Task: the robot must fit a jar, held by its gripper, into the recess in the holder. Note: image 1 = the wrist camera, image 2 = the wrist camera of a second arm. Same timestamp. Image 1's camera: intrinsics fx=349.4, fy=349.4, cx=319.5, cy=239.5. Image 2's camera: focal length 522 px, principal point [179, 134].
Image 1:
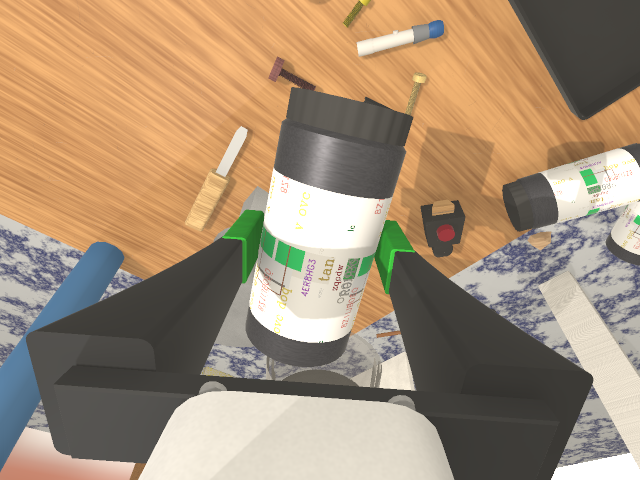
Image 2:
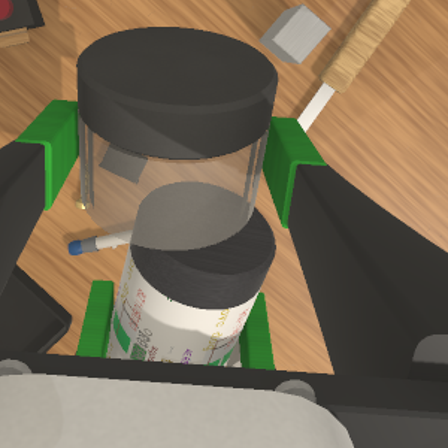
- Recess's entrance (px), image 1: [324, 358]
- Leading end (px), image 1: [296, 333]
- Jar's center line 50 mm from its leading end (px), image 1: [316, 249]
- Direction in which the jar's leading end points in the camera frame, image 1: [-0.22, 0.91, 0.34]
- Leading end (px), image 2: [208, 223]
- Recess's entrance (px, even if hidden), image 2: [168, 188]
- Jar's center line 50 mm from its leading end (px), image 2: [179, 308]
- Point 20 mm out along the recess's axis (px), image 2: [165, 229]
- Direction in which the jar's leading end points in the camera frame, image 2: [0.22, -0.83, -0.52]
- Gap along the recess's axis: 15.2 mm
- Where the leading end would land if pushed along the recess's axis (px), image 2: [212, 191]
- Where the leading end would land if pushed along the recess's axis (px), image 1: [295, 356]
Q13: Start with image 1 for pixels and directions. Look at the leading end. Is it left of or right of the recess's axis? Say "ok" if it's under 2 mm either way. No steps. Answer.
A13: Left
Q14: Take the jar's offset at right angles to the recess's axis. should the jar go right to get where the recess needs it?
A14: yes
